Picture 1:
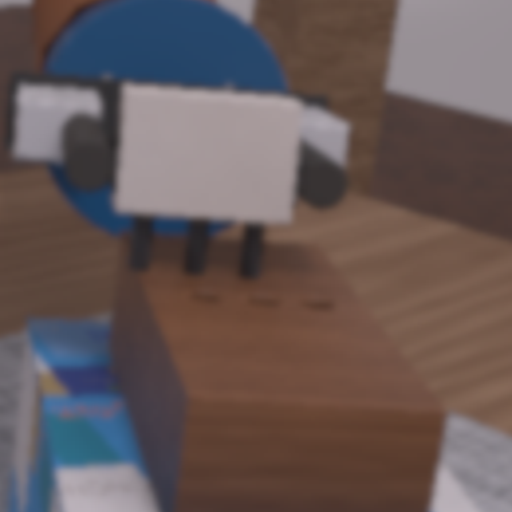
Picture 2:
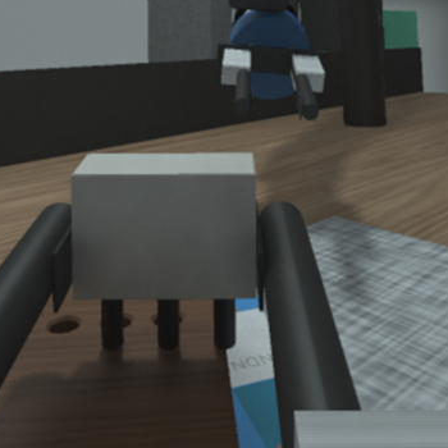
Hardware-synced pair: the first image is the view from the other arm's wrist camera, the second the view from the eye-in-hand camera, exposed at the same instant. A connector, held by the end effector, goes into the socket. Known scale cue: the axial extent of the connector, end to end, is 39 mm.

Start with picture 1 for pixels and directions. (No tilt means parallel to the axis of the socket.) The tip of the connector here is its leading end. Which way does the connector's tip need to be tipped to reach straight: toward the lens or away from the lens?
Away from the lens, by 7°.
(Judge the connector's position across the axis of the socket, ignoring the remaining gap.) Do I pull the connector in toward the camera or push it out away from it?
Pull it in toward the camera, 9 mm.
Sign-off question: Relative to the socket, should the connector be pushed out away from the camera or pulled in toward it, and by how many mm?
In toward the camera, 9 mm
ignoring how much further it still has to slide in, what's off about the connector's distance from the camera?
it's too far
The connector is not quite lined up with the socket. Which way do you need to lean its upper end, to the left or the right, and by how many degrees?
To the right, 2°
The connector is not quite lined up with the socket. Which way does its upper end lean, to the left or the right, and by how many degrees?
To the left, 2°
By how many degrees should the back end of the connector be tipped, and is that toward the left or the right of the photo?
2°, toward the right.
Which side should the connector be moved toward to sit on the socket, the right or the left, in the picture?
right
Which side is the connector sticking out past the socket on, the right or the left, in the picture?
left
